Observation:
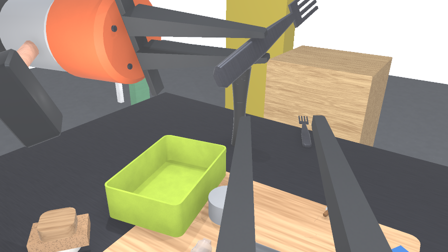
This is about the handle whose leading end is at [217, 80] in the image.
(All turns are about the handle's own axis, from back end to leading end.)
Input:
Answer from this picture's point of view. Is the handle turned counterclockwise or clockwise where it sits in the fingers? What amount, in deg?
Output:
Counterclockwise, 17.0°

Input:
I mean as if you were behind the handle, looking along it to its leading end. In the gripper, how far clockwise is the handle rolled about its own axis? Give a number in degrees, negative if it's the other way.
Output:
17.0

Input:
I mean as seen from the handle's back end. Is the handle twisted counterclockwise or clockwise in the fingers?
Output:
Clockwise

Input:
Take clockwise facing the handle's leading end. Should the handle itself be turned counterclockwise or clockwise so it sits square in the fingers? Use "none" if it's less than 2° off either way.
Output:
Clockwise
